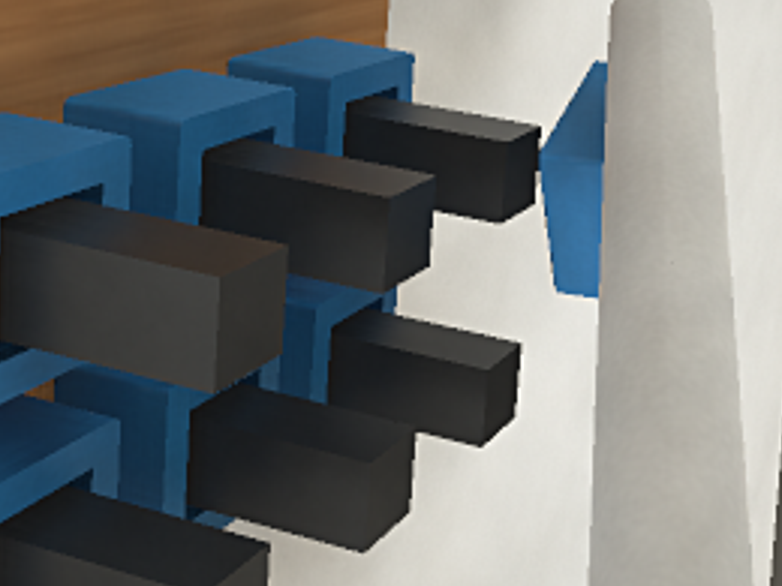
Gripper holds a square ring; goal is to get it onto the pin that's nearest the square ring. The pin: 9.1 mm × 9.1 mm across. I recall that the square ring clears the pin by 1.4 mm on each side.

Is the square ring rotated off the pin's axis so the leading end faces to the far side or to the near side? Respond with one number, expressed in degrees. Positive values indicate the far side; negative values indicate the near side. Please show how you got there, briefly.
If it were straight, the square ring would be seen about 70° from end-on
It's seen about 71° from end-on
Its back end leans 71 - 70 = 1° to the far side, so its leading end points to the near side
Answer: -1
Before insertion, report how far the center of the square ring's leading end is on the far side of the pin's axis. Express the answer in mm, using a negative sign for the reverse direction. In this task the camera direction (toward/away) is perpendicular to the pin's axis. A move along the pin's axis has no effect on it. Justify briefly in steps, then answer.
Leading end at [575, 174], pin at [521, 174]
Gap along the axis ≈ 5.0 mm
Pushed straight on, it lands at [532, 166]
Its miss has a component of 9.4 px to the far side
Scale that way ≈ 3.35 px/mm
Offset = 9.4 / 3.35 = 2.8 mm
Answer: 2.8
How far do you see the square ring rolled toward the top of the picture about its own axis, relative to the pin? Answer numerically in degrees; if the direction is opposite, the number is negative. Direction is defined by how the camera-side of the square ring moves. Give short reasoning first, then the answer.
Across its leading end, its midline runs from [566, 103] to [582, 241]
Matched to the pin, that would run from [578, 90] to [571, 257]
So it's rolled about 23° toward the bottom of the picture
Answer: -23
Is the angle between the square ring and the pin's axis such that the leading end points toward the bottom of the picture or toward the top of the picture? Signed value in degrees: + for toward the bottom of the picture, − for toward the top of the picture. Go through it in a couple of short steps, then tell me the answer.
Leading end at [575, 174]
10 mm back along its center line: [662, 185]
If it were straight, that would be at [661, 191]
The difference has a component of 5.3 px toward the top of the picture
At about 9.34 px/mm, that's 5.3 / 9.34 = 0.6 mm
Its back end leans asin(0.6 / 10) = 3° that way, so its leading end points toward the bottom of the picture
Answer: 3
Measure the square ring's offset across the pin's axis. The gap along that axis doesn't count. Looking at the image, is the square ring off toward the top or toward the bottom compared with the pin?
It's off toward the top of the image.
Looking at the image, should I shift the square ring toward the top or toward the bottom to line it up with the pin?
Shift it toward the bottom of the image.
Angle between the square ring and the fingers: 73 degrees
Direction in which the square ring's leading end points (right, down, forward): [-0.96, -0.10, 0.26]
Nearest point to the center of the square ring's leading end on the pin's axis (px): [564, 182]
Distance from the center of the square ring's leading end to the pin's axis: 3.0 mm
